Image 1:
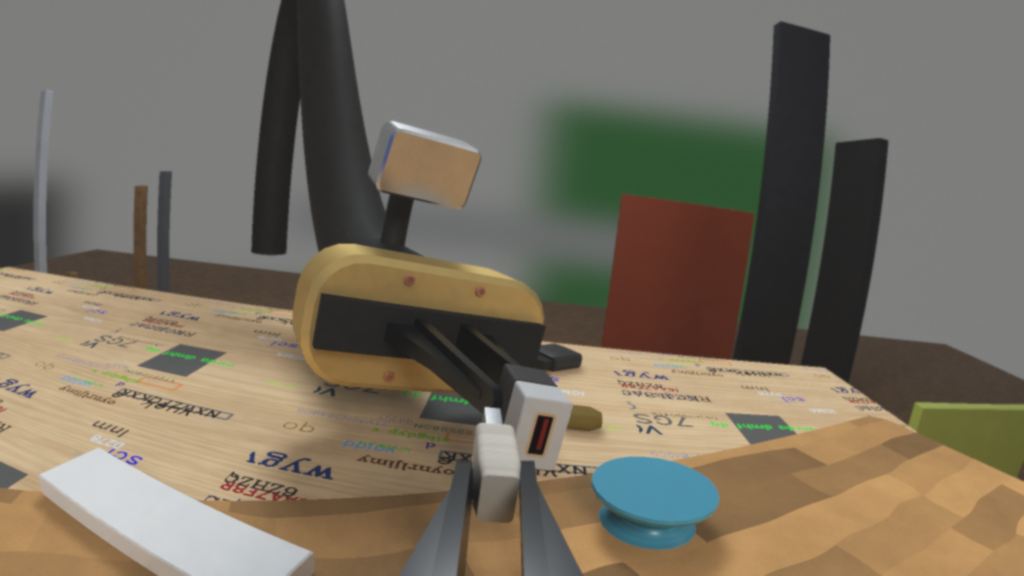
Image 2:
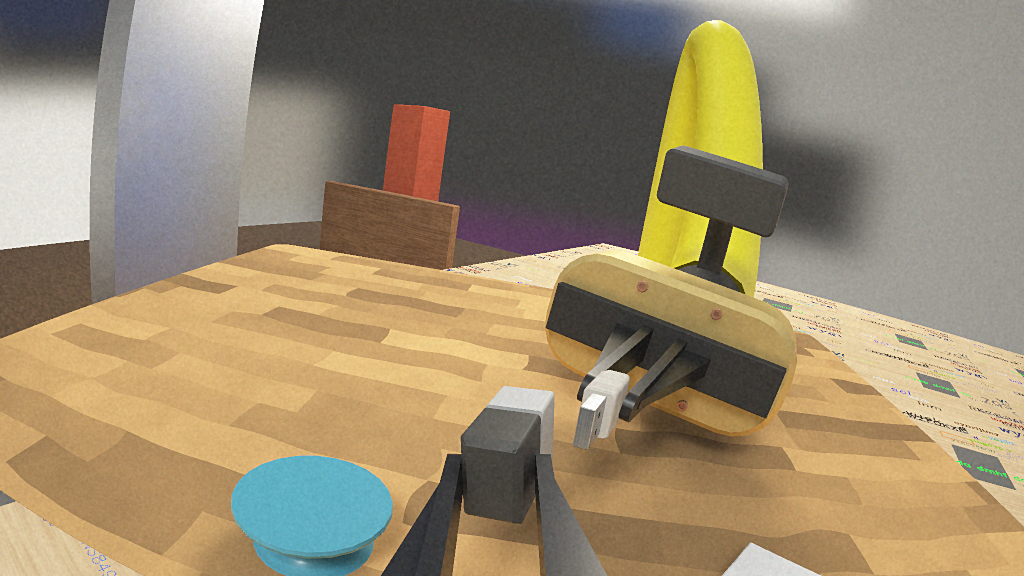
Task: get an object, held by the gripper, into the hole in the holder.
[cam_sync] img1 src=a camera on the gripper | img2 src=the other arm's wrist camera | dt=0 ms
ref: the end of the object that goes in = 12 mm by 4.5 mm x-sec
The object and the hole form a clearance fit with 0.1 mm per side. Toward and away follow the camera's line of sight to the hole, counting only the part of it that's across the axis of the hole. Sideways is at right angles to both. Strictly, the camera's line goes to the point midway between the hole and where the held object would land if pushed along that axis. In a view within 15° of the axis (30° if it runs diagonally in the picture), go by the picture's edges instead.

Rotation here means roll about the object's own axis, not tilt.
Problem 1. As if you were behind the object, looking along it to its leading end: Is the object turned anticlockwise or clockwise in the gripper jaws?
Clockwise
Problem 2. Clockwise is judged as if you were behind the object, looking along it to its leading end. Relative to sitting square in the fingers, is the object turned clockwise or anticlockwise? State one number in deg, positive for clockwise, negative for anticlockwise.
+8
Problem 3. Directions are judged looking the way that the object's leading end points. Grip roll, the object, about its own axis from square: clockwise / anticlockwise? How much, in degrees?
Clockwise, 8°
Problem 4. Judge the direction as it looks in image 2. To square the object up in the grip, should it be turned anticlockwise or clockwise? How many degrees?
Clockwise, 8°
